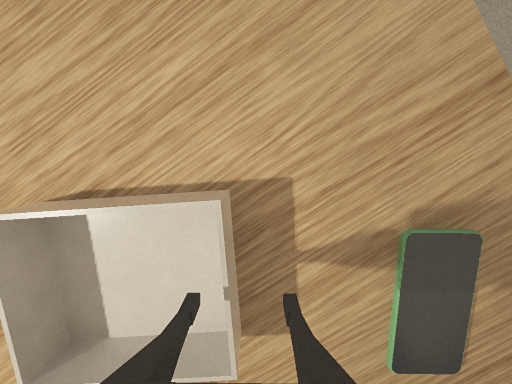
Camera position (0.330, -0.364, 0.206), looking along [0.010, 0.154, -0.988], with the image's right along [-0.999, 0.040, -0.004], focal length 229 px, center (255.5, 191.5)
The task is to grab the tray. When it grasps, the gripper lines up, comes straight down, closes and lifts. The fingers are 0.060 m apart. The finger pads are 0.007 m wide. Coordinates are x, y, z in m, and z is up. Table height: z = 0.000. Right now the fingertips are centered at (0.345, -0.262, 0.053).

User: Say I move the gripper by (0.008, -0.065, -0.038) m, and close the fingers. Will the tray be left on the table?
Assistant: Yes
